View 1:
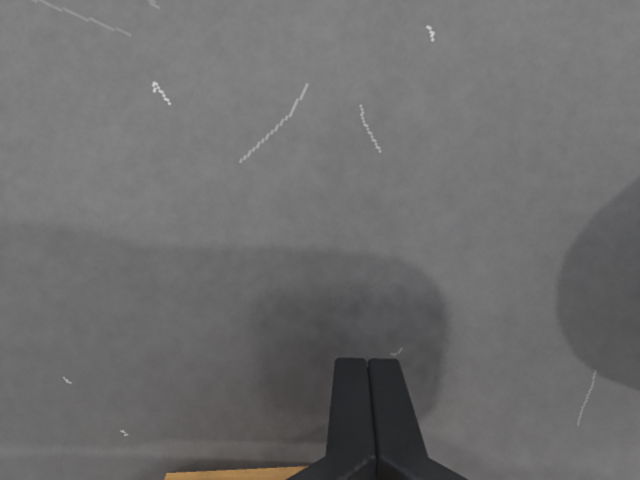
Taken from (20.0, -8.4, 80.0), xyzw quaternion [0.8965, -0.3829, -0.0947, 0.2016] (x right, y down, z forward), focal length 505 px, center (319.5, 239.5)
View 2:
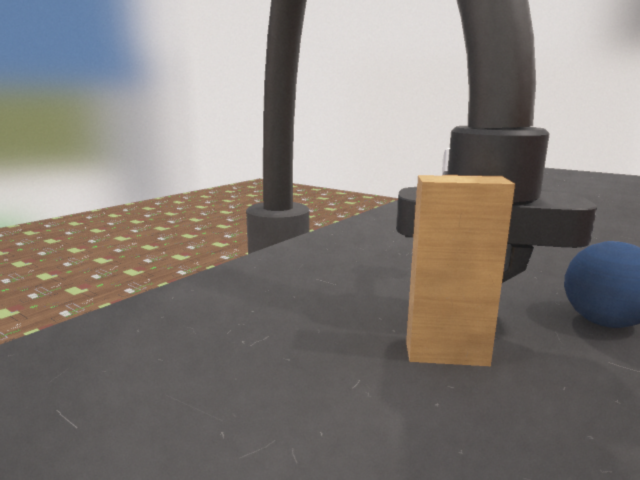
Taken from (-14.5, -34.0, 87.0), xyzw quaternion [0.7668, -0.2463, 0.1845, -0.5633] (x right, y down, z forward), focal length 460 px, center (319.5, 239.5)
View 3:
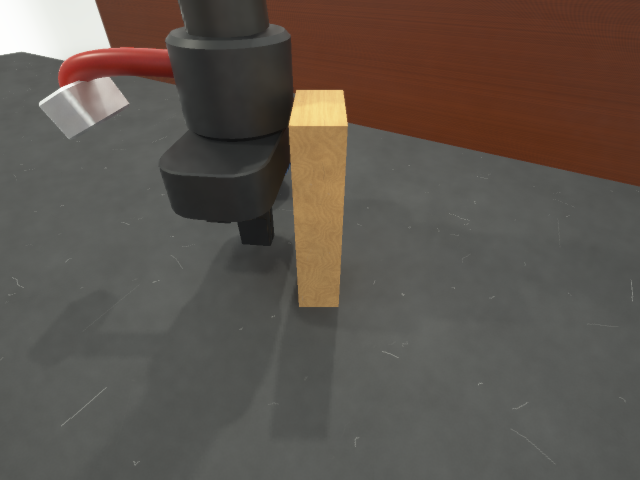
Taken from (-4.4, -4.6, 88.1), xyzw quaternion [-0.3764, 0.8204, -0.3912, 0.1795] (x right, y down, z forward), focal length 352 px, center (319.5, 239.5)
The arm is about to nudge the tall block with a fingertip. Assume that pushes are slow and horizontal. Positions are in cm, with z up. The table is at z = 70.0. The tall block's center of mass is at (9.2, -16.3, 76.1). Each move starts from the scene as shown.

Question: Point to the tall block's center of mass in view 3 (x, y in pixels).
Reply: (319, 207)

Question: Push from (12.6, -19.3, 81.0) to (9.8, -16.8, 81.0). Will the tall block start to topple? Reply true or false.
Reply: true

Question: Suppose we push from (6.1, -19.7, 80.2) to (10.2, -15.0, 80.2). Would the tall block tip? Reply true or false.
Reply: true
